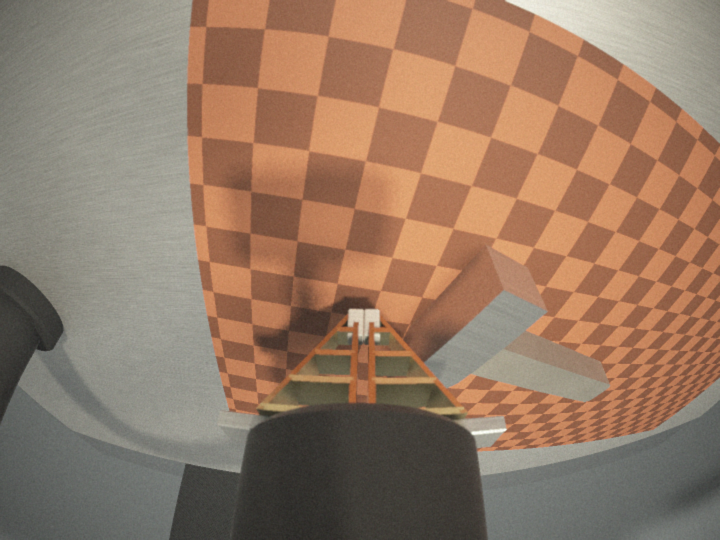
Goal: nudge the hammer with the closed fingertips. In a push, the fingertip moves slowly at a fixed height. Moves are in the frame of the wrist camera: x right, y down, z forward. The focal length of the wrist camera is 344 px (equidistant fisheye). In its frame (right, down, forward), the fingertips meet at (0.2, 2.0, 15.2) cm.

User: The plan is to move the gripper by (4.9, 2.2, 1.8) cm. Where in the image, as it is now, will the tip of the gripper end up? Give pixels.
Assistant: (457, 349)

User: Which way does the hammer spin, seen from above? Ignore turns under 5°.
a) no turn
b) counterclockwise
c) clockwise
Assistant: a

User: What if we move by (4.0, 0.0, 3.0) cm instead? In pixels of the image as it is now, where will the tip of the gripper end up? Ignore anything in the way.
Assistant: (436, 306)

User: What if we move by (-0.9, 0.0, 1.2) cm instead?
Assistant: (344, 311)
